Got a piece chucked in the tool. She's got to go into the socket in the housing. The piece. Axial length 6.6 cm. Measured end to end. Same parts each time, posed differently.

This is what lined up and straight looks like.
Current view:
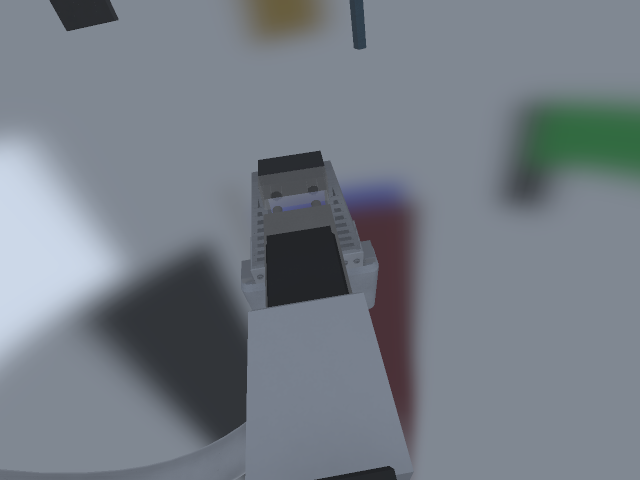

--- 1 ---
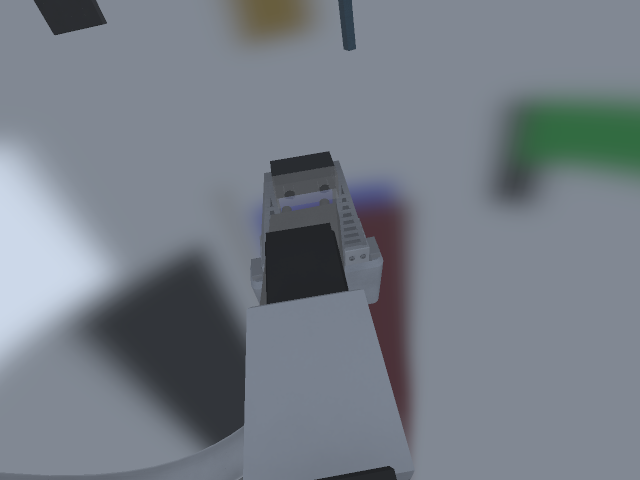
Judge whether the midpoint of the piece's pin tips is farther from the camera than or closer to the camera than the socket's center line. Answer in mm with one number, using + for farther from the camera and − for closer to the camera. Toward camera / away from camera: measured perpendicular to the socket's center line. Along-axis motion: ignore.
-5.4

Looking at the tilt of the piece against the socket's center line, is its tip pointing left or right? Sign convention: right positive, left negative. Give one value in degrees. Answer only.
8.3

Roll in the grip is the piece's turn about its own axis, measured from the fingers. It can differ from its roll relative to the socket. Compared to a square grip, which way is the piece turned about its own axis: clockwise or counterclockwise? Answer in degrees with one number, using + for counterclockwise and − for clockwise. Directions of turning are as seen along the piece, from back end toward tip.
8.0

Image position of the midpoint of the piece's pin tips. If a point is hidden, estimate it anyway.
(305, 205)

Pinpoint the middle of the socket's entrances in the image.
(307, 192)

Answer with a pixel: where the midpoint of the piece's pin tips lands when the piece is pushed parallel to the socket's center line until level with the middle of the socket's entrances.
(301, 185)

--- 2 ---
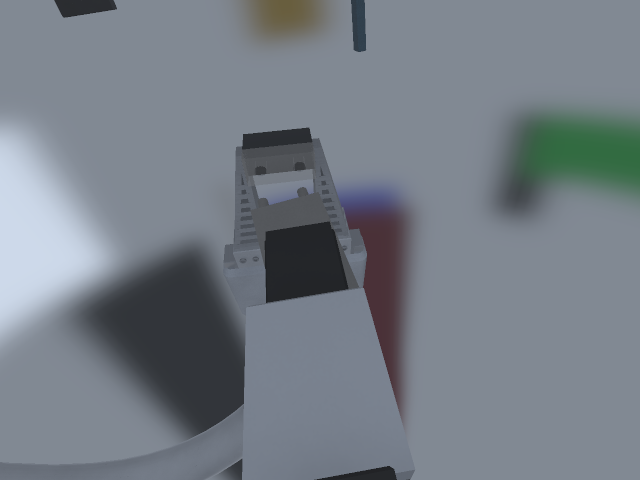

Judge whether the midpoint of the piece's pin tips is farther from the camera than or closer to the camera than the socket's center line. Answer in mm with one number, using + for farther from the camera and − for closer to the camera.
5.0

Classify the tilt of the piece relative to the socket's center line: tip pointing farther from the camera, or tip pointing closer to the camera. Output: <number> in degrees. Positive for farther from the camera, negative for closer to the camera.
-8.6

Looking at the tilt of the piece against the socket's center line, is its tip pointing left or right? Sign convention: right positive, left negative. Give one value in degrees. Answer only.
-10.7

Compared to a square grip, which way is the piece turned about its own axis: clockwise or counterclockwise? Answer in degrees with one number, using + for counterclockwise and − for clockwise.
0.8

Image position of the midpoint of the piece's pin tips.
(282, 195)

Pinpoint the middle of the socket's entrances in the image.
(280, 169)

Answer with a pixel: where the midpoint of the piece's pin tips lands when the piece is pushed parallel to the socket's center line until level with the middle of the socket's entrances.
(280, 178)

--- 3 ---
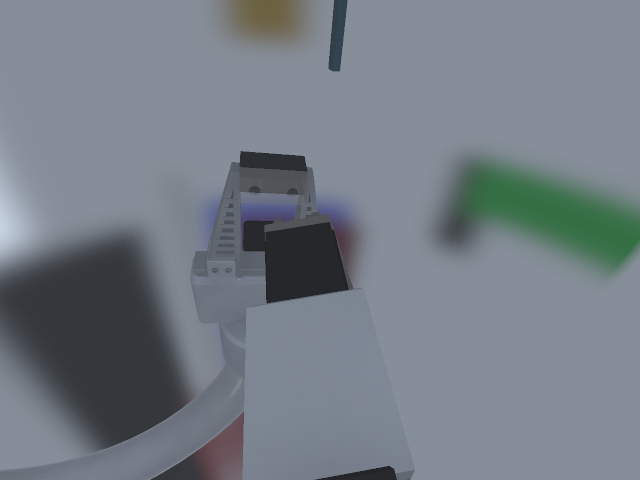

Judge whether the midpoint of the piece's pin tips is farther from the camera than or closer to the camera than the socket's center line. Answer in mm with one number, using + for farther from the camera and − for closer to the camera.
8.8

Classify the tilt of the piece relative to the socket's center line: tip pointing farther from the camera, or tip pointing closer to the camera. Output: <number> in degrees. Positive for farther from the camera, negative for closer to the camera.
8.7

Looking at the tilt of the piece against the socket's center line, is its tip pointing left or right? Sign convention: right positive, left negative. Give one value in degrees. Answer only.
-0.9

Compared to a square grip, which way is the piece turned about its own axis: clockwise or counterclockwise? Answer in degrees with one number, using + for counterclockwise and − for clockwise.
-0.2

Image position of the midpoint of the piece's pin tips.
(296, 218)

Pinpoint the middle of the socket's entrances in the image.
(273, 192)

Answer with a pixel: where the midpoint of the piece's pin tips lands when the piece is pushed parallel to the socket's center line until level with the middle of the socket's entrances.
(294, 204)

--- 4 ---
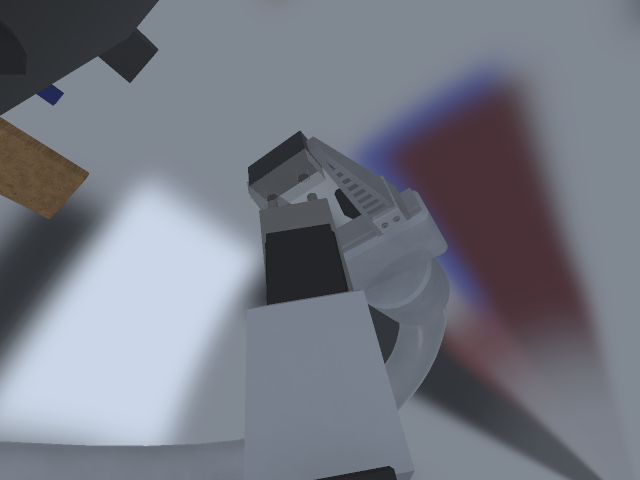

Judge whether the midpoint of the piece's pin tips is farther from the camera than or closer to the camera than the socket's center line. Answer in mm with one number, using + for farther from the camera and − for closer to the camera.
1.8

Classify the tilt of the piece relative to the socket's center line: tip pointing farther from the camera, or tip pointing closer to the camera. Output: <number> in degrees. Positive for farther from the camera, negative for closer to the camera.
0.0

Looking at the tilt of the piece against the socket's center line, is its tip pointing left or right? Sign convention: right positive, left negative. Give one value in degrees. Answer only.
0.0

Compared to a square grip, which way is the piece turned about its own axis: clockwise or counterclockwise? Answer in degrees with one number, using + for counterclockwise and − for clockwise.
0.1

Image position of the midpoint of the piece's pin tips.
(292, 199)

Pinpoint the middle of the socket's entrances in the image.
(287, 189)

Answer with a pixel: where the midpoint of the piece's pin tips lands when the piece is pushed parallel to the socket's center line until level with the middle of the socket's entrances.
(290, 191)

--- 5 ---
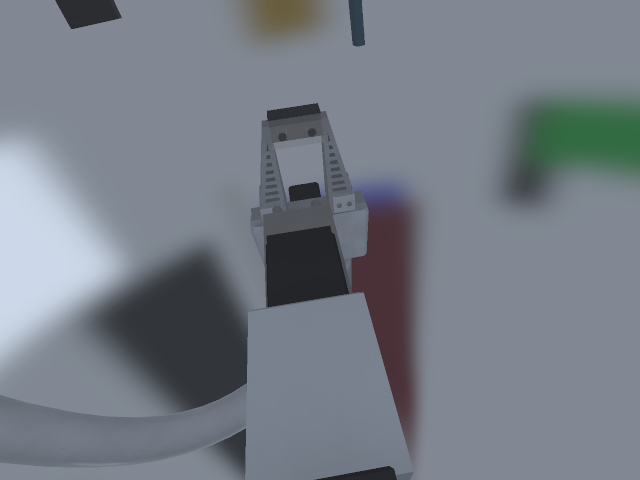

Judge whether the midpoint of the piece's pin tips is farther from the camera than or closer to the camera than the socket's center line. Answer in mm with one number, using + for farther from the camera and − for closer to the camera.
0.4

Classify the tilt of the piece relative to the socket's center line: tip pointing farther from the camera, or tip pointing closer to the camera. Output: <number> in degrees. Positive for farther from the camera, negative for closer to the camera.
-0.1

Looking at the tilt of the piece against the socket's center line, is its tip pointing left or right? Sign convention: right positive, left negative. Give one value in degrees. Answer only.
-0.1

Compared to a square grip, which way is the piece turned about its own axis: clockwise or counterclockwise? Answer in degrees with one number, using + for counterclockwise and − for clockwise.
0.0

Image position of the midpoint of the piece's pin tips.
(296, 205)

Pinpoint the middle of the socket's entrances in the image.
(297, 135)

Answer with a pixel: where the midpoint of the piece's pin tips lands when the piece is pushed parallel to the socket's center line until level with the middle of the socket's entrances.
(286, 137)

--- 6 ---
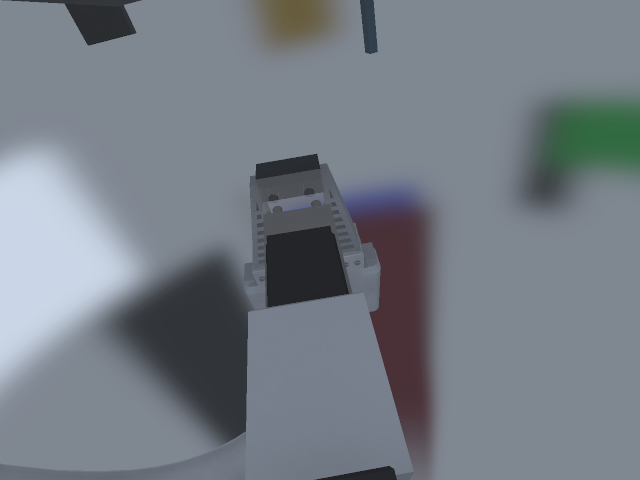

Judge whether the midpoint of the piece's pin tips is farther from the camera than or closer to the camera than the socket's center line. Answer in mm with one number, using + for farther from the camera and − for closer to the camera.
-2.5

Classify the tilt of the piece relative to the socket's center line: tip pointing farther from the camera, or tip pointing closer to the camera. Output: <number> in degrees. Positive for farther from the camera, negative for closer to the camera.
-1.0

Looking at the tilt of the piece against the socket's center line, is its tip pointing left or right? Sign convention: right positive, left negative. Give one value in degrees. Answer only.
-1.4

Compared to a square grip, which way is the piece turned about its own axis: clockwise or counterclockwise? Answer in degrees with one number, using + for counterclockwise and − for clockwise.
0.0

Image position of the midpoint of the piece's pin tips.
(296, 205)

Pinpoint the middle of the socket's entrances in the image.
(291, 196)

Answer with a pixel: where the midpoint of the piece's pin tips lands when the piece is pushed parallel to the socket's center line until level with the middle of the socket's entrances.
(295, 191)

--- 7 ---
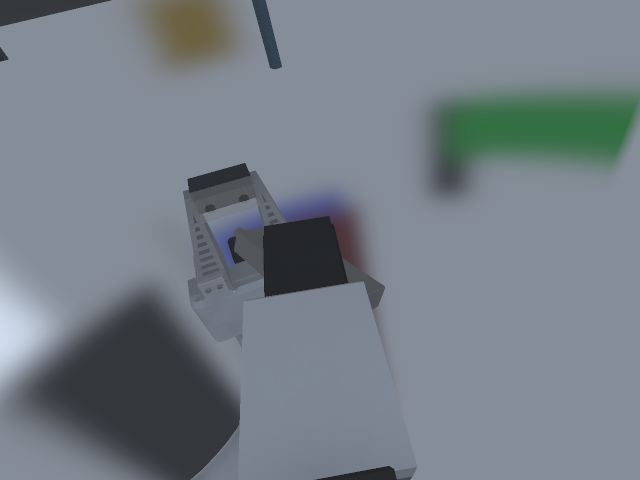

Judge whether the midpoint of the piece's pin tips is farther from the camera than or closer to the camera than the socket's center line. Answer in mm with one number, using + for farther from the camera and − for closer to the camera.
-4.1

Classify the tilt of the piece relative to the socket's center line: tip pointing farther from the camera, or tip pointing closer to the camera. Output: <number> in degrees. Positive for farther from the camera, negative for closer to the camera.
2.7

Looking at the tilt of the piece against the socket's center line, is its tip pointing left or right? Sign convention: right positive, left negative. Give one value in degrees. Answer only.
-21.8

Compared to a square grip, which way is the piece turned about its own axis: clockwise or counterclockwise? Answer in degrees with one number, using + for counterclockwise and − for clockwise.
-29.7

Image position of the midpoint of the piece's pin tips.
(254, 229)

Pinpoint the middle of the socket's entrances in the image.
(227, 204)

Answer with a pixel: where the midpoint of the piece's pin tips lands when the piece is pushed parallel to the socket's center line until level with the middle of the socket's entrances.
(241, 193)
